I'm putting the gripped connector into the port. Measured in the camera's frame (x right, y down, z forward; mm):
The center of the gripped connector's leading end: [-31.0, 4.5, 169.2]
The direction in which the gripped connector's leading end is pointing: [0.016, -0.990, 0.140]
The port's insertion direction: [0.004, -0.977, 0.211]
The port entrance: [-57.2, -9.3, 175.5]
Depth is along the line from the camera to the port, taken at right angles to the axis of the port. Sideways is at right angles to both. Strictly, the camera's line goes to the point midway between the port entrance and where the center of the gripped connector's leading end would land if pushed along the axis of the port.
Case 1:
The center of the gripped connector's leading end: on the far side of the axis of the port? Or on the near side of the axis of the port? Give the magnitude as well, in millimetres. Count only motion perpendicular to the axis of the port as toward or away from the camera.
9.8 mm to the near side
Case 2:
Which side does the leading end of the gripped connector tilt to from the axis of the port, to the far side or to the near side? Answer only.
near side
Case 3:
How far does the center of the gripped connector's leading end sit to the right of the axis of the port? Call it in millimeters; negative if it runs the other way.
24.6
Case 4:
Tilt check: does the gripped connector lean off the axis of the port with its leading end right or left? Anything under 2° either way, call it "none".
none
